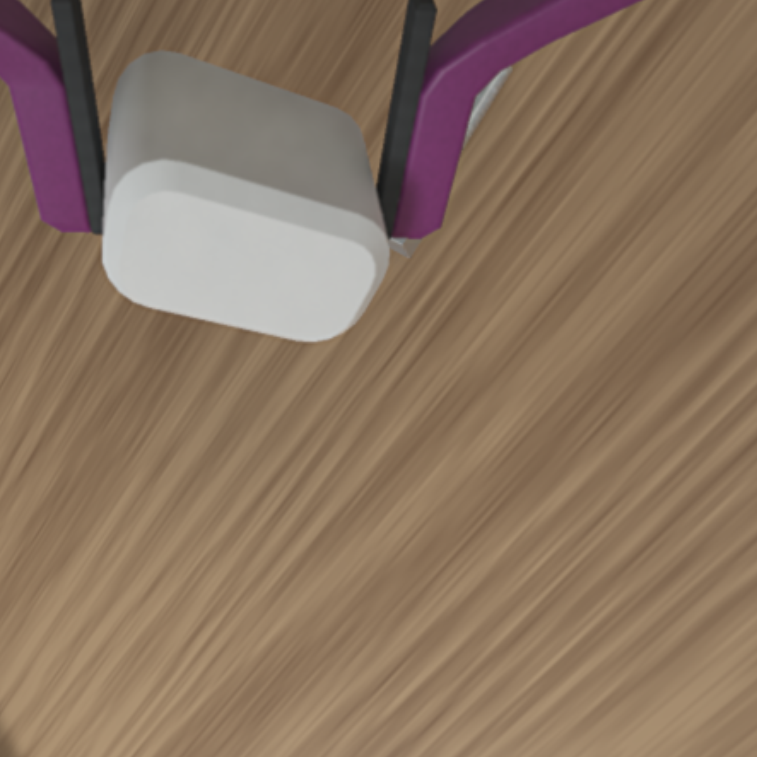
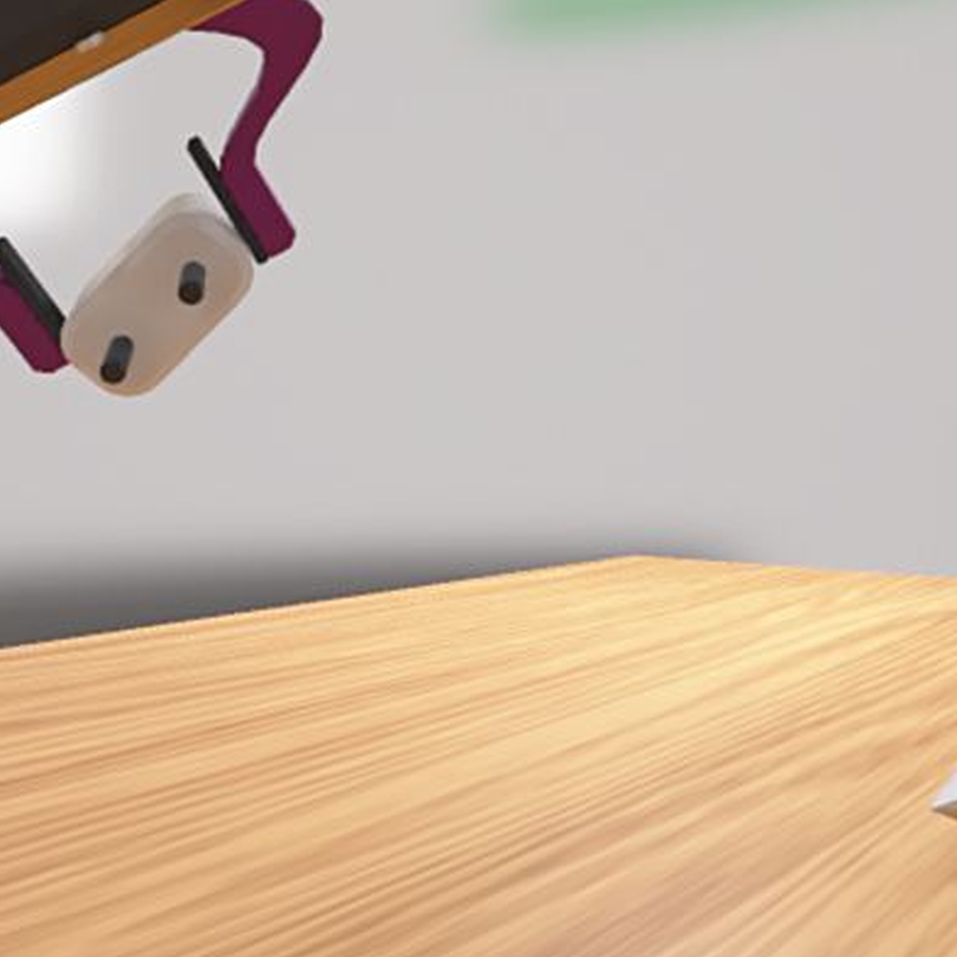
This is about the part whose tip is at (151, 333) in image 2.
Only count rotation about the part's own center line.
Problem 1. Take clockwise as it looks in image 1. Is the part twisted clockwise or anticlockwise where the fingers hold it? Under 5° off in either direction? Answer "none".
Clockwise
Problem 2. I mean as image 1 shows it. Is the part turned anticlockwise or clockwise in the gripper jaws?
Clockwise
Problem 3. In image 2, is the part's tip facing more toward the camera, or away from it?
Toward
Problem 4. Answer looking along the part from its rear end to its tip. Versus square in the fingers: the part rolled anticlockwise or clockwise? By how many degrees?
Clockwise, 17.4°
